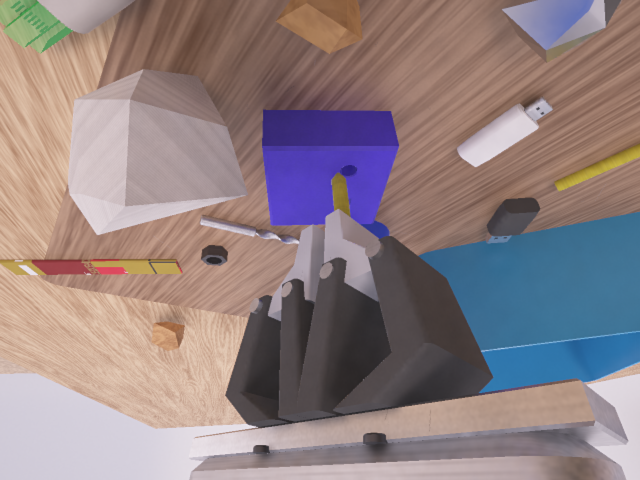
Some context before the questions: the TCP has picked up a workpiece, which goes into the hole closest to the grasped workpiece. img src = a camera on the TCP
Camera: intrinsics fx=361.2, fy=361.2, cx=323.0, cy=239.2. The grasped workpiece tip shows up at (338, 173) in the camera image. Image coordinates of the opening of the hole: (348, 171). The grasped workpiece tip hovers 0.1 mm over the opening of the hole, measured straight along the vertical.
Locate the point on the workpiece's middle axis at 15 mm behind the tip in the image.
(341, 206)
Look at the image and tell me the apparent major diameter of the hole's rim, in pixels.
16 px
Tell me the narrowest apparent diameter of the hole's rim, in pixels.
11 px
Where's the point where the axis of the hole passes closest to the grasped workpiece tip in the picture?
(349, 171)
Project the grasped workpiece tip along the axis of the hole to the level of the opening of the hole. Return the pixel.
(337, 173)
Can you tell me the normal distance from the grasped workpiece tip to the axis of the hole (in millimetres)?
4.1 mm
